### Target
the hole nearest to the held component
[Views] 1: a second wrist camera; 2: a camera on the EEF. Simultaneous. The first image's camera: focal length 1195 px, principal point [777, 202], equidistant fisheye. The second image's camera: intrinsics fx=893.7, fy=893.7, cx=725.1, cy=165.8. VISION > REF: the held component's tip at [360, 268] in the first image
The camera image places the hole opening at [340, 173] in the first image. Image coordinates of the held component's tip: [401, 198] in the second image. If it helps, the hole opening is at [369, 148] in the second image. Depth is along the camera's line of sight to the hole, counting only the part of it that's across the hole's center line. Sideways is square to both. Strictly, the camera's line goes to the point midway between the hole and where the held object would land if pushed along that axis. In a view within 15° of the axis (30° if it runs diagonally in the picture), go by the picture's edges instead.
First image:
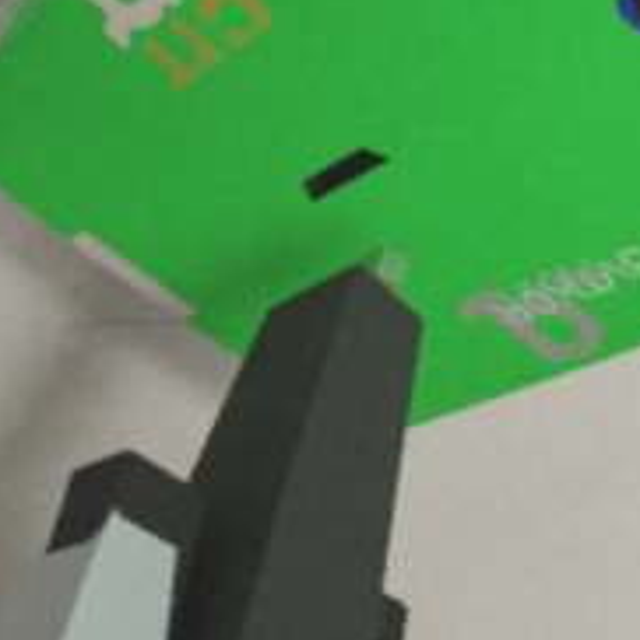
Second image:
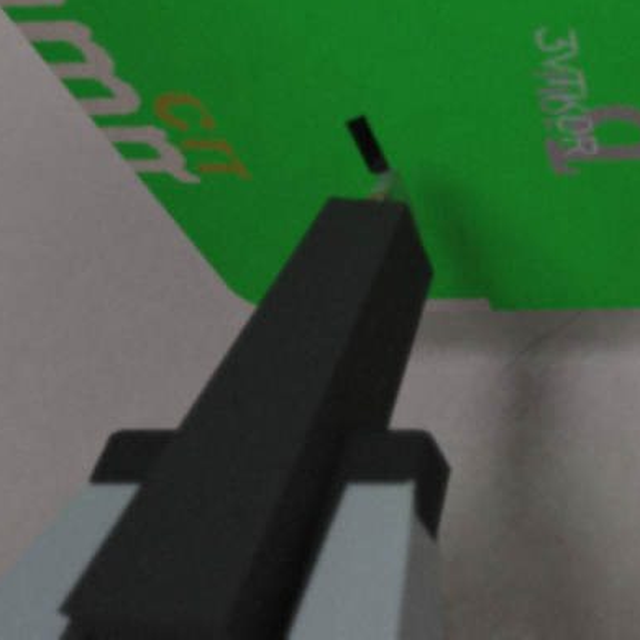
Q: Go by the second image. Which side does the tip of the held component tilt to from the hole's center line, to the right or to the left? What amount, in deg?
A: right, 5.9 deg
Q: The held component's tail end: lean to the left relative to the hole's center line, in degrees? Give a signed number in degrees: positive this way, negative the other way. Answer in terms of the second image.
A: 5.9
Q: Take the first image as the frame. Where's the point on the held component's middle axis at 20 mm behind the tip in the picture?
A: [301, 448]
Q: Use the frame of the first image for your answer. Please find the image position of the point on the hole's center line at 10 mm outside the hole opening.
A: [313, 258]
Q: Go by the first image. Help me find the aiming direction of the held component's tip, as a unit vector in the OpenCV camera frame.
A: [0.01, -0.68, 0.73]
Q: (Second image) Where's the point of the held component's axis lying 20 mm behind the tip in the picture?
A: [331, 352]
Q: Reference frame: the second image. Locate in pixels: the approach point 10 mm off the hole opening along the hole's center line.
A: [345, 215]
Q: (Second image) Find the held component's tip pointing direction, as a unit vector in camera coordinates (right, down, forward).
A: [0.09, -0.72, 0.69]
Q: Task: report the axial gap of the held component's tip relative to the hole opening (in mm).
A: 7 mm
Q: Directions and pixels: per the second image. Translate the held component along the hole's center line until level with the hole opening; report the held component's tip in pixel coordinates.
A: [415, 149]
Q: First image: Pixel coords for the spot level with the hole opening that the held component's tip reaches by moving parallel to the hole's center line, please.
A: [378, 207]
